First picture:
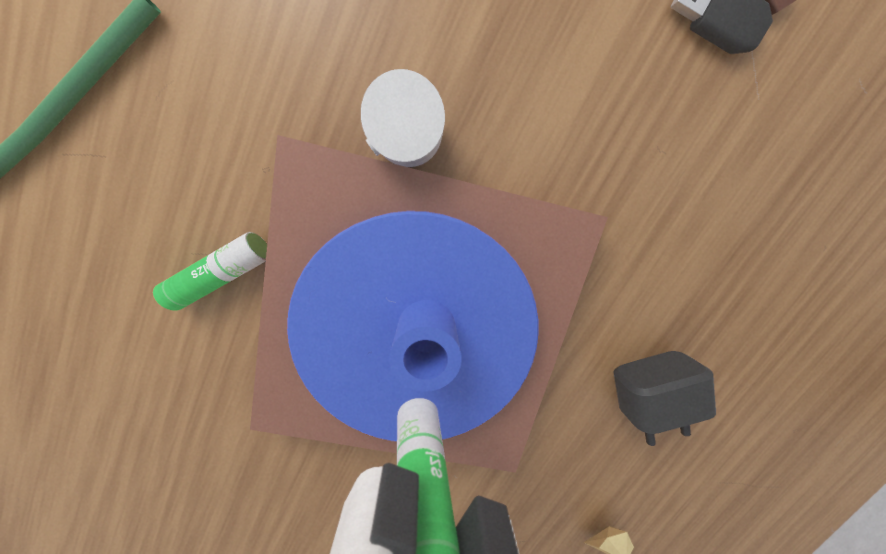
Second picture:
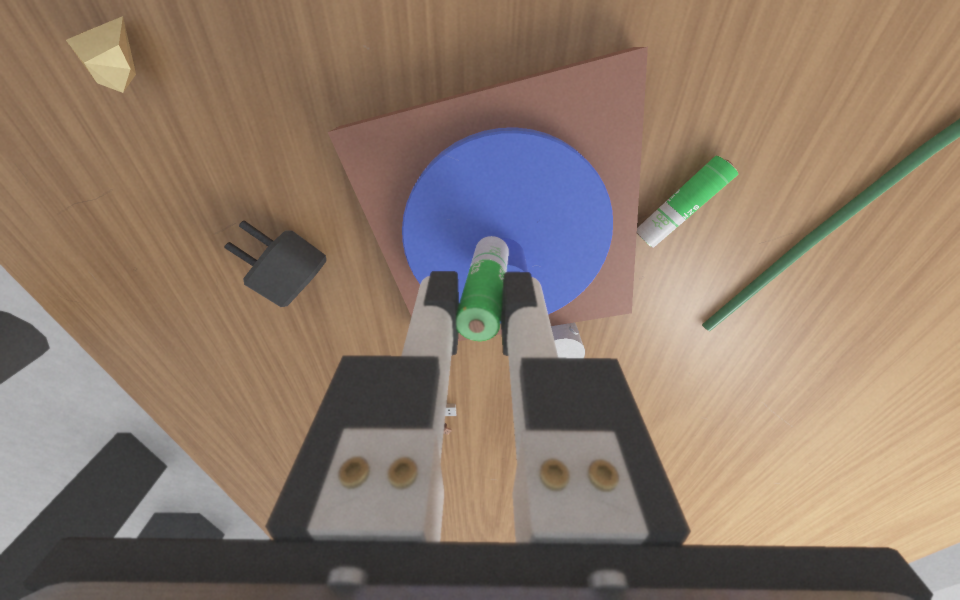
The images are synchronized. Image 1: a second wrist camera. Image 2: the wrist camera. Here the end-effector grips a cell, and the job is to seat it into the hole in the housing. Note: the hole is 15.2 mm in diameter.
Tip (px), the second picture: [492, 251]
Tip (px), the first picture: [417, 413]
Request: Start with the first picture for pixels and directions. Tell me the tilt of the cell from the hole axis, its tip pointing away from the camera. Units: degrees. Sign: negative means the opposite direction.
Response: -3.9
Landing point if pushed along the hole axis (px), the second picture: [492, 249]
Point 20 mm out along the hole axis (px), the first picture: [424, 397]
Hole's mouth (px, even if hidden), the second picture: [504, 287]
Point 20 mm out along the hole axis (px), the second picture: [506, 314]
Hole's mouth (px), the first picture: [425, 360]
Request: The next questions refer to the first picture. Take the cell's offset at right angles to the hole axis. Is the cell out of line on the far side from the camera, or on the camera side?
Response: On the far side from the camera, 20.7 mm.
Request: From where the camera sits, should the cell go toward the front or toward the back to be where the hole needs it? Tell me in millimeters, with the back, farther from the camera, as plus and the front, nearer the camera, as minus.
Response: -20.7 mm
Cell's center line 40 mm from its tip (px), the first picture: [426, 542]
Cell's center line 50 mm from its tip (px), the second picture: [476, 324]
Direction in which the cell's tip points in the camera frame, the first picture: [-0.13, -0.32, 0.94]
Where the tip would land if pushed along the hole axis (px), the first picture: [417, 411]
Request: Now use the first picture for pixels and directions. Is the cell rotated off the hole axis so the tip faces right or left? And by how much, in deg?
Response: Left, 5.6°
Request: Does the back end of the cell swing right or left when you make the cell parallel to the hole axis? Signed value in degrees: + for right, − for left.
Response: -5.6
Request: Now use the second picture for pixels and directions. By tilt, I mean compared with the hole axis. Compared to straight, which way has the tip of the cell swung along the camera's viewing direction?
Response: Away from the camera
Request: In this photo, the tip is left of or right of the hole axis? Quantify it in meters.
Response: Left, 0.0044 m
